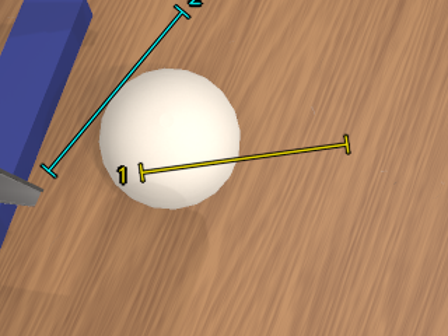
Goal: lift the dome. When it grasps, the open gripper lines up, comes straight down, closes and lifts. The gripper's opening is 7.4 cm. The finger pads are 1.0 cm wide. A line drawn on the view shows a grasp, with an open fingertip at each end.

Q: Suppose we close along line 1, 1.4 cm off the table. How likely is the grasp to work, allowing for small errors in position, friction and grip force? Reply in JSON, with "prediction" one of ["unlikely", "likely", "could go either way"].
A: {"prediction": "unlikely"}
